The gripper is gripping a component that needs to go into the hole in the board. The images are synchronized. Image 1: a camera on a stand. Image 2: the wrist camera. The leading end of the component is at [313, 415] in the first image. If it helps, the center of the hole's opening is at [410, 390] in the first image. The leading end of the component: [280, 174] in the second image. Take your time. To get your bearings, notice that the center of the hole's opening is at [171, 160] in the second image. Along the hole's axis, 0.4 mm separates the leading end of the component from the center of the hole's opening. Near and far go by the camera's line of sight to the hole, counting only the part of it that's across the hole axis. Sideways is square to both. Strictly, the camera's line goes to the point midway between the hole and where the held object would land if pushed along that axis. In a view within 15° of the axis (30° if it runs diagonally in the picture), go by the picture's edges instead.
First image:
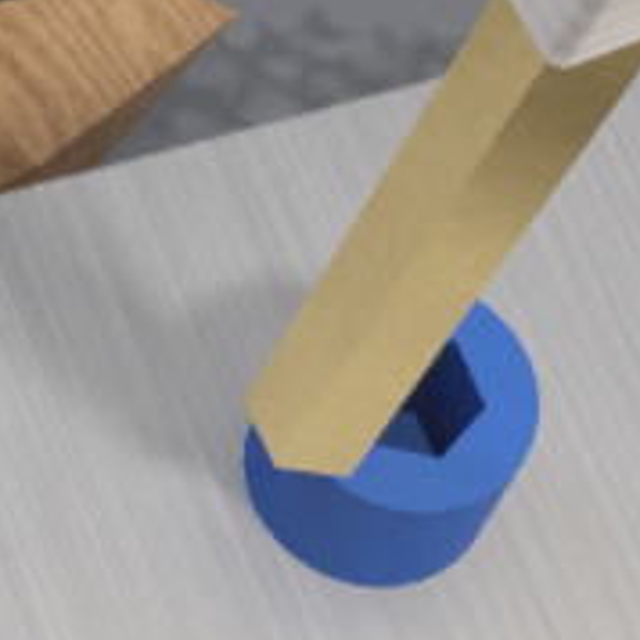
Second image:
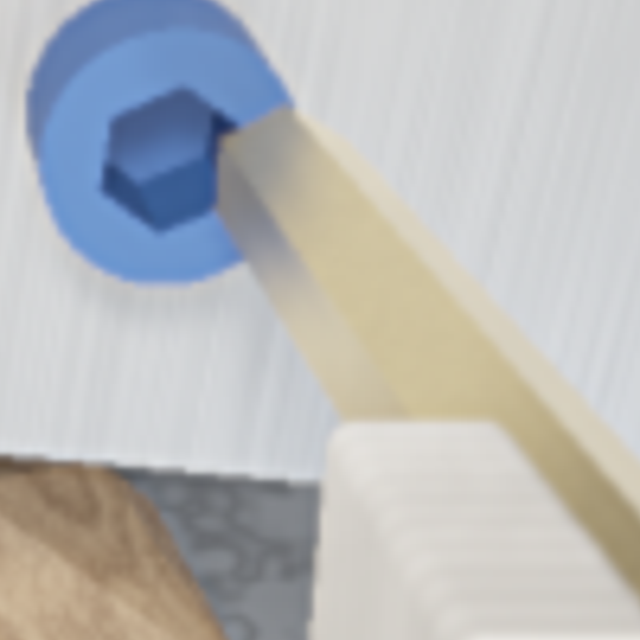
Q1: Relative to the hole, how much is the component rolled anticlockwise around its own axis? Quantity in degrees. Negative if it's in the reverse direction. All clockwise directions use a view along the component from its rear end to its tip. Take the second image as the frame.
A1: 6
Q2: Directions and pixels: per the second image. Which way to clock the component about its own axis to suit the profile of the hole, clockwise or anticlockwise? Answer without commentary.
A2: Clockwise
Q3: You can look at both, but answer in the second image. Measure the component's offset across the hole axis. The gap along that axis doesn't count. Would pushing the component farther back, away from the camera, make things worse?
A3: Yes
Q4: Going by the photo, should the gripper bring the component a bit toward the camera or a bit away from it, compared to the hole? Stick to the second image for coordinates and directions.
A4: A bit toward the camera, 3.8 mm.
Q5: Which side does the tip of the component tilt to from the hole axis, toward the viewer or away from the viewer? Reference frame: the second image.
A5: Away
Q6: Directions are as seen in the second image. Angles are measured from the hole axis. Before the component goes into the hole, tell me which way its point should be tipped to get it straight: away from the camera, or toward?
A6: Toward
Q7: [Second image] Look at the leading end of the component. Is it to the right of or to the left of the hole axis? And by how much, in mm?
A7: Right, 5.1 mm
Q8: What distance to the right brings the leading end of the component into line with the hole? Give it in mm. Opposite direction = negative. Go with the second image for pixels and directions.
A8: -5.1
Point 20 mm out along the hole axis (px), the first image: [495, 231]
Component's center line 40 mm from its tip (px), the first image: [513, 114]
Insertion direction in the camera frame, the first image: [-0.12, 0.45, 0.88]
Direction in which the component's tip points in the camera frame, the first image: [-0.15, 0.40, 0.90]
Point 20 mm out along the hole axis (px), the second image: [223, 275]
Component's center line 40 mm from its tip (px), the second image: [439, 387]
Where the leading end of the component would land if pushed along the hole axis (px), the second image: [278, 172]
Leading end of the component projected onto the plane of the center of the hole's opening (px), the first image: [311, 418]
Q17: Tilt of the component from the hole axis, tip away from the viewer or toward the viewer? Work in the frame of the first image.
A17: Away
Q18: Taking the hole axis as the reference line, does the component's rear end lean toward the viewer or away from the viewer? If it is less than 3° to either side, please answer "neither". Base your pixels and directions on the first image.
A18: neither
